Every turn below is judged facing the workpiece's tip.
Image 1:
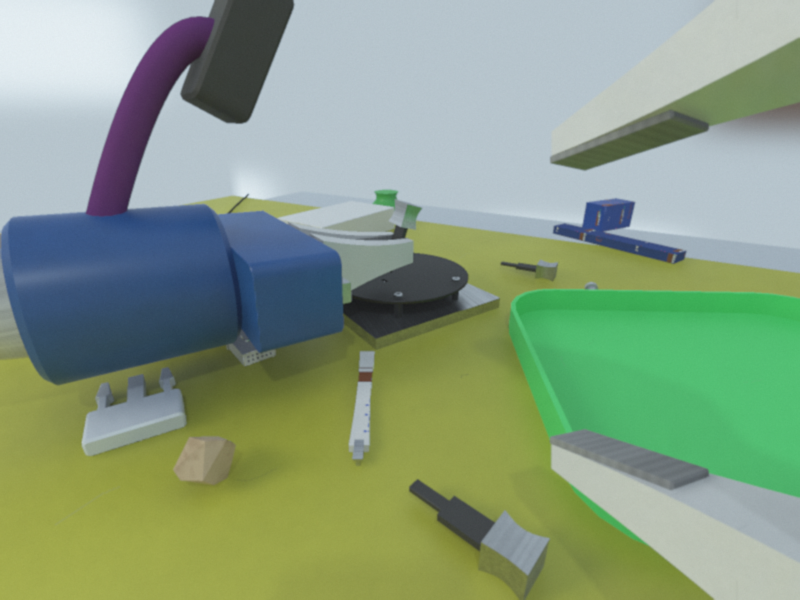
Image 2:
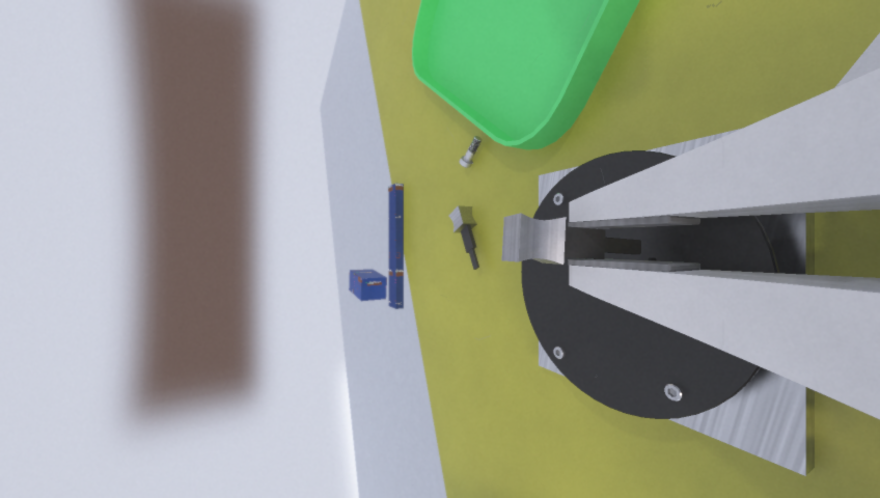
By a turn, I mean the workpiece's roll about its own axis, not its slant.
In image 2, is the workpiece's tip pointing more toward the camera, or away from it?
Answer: away
